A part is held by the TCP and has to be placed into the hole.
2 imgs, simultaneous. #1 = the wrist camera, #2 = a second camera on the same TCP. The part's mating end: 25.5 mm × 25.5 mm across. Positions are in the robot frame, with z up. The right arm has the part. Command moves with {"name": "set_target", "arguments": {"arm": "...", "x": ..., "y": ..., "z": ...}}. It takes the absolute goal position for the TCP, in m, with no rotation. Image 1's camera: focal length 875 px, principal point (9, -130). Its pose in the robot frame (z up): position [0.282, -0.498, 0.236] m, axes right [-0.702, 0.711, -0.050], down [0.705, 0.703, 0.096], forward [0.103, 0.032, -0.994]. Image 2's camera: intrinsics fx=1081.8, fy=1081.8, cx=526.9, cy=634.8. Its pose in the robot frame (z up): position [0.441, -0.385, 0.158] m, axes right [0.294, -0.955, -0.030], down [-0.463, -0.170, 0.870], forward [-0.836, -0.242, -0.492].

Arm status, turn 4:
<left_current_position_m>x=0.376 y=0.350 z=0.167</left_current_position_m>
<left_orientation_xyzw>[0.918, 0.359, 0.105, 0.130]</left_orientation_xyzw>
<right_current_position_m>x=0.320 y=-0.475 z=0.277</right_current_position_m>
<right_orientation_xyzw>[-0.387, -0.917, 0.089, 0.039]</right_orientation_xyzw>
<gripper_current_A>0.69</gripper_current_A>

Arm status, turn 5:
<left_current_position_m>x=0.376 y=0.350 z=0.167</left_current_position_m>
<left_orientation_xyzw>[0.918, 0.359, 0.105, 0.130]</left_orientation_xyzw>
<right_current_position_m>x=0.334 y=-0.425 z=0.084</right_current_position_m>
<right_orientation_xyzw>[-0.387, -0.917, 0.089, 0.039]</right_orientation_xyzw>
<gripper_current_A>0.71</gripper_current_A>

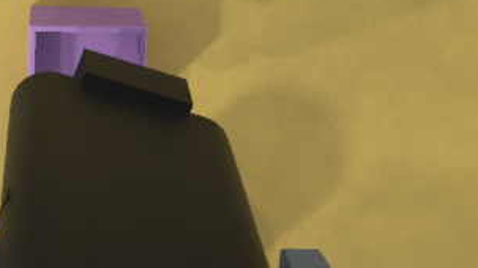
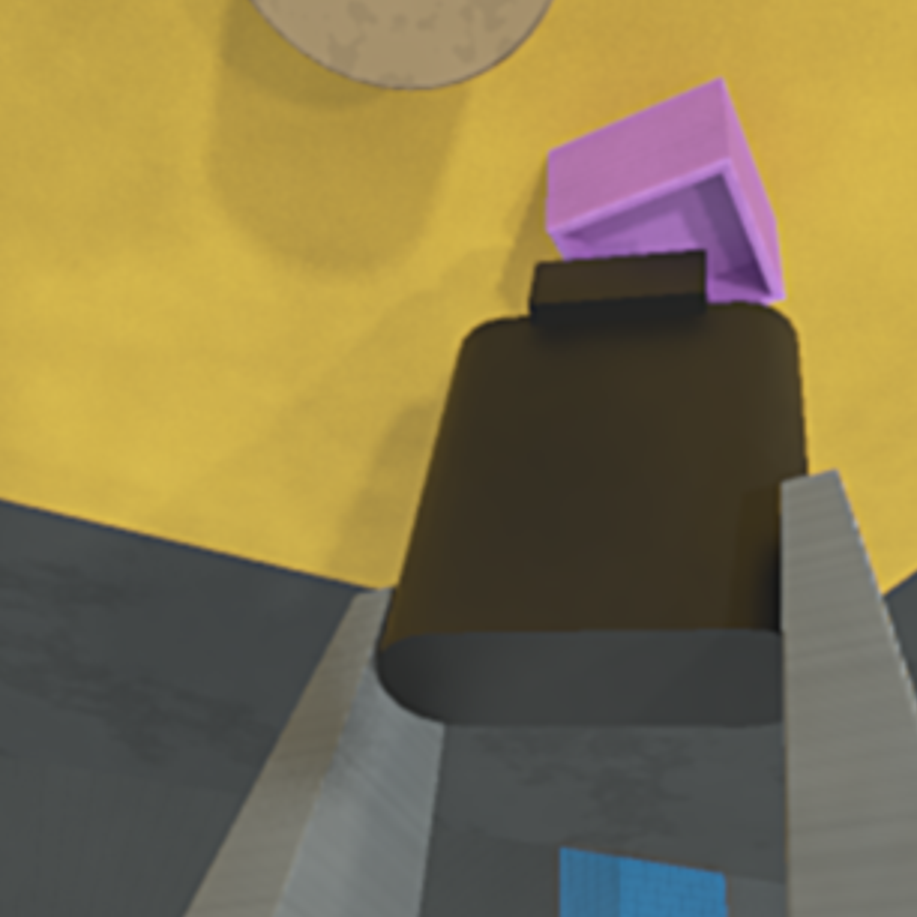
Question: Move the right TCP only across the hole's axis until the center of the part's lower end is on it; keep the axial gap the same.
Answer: {"name": "set_target", "arguments": {"arm": "right", "x": 0.338, "y": -0.431, "z": 0.084}}

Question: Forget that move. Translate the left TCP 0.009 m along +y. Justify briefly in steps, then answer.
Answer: Now at x=0.376 y=0.350 z=0.167
Move by x=0.000 y=0.009 z=0.000
x: 0.376 + 0.000 = 0.376
y: 0.350 + 0.009 = 0.359
z: 0.167 + 0.000 = 0.167
Answer: {"name": "set_target", "arguments": {"arm": "left", "x": 0.376, "y": 0.359, "z": 0.167}}
